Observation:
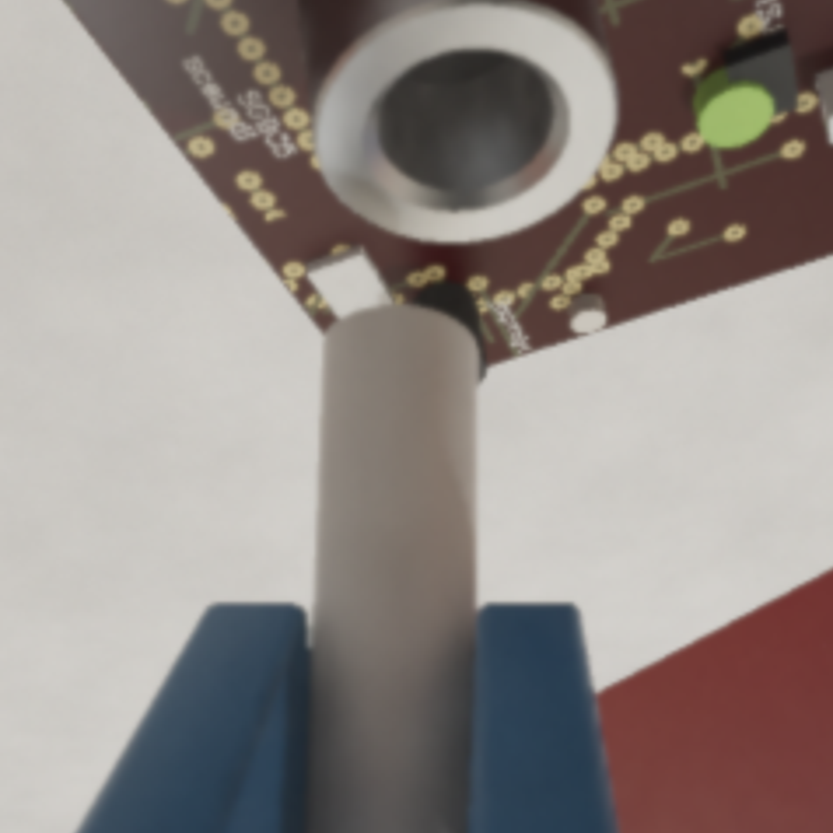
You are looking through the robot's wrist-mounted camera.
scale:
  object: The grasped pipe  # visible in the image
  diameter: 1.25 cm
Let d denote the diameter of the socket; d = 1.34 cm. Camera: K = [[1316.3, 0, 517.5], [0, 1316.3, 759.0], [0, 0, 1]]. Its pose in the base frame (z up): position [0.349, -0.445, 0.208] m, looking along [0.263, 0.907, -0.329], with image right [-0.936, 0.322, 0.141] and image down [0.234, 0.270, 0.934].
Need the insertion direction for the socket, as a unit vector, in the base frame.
[0.00, 0.00, -1.00]

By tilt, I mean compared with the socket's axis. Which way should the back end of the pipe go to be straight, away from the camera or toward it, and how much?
Toward the camera, 3 degrees.

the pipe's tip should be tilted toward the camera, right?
no

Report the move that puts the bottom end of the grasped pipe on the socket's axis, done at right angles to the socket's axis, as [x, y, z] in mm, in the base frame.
[-10.7, -9.1, 0.0]

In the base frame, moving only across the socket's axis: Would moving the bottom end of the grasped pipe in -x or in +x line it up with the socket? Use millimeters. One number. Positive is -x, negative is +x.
+10.7

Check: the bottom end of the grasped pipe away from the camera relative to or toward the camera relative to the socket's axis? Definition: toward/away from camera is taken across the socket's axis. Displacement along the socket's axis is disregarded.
Away

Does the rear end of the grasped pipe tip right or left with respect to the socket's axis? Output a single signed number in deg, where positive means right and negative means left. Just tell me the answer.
-8

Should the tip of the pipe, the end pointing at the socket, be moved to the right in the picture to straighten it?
No
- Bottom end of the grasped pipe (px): (400, 351)
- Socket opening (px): (467, 135)
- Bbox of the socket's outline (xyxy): [378, 60, 555, 202]
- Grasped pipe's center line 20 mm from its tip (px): (396, 580)
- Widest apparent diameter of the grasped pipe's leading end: 155 px
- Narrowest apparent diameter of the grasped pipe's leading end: 89 px
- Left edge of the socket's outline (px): (378, 148)
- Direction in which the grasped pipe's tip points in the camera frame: [-0.01, -0.96, 0.28]
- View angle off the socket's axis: 45°
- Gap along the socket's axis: 9.2 mm
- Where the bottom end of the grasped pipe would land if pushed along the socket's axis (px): (387, 259)
